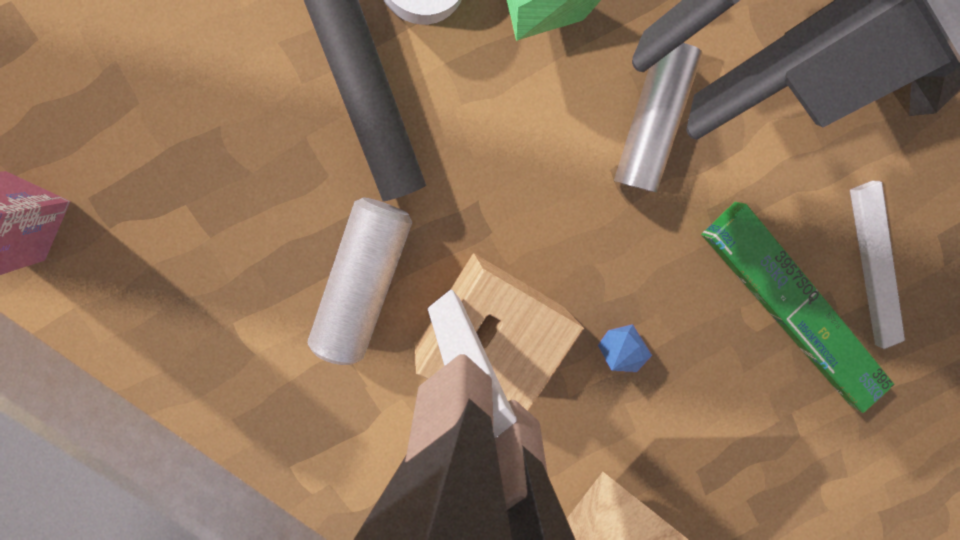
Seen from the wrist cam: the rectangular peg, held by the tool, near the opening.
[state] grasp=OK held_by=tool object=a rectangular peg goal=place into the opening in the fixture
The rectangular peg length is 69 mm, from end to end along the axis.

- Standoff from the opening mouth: 1.7 mm
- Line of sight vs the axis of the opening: 22°

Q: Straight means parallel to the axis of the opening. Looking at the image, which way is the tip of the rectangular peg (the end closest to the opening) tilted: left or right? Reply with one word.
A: left

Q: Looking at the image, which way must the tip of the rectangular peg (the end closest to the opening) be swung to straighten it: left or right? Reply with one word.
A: right

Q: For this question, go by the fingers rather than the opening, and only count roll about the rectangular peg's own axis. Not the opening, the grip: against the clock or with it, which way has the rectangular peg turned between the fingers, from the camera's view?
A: with

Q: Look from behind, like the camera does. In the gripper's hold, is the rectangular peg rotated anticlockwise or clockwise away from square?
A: It's rotated clockwise by 5 degrees.

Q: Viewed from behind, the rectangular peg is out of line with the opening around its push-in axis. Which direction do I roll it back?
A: Counterclockwise

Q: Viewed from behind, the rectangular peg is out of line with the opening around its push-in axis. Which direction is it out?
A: Clockwise

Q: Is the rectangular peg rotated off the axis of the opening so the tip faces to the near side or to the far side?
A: Near side

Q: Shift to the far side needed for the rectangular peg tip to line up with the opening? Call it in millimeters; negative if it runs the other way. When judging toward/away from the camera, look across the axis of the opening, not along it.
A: 14.2

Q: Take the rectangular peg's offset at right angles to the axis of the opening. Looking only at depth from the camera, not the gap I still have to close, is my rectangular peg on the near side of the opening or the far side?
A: It's on the near side.

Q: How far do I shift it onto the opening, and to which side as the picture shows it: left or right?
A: 10.0 mm to the right

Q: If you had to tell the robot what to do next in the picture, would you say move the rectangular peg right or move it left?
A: I'd say move it right.
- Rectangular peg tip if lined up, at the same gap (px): [487, 334]
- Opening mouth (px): [486, 332]
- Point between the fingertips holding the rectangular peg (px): [479, 405]
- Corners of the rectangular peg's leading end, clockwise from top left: [427, 308], [451, 288], [461, 299], [436, 319]
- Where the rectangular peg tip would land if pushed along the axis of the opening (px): [443, 302]
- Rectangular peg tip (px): [444, 304]
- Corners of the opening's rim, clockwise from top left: [488, 313], [503, 322], [485, 350], [470, 341]
